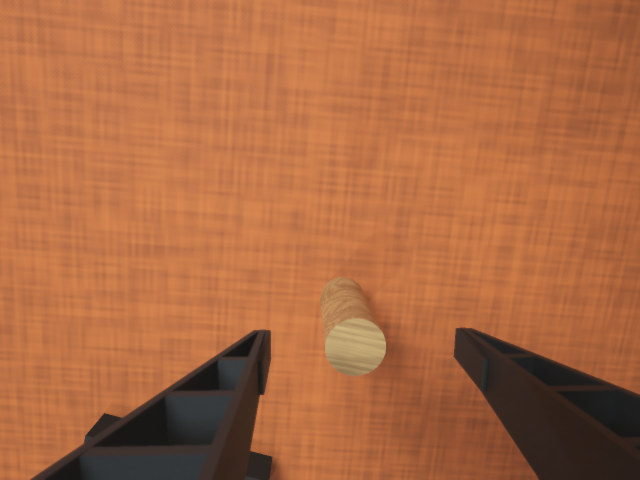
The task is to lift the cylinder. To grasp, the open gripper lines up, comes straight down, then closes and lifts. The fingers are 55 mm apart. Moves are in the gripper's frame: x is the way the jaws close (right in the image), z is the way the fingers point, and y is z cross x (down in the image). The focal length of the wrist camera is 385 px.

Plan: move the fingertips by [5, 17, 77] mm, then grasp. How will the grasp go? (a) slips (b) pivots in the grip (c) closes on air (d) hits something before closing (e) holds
e
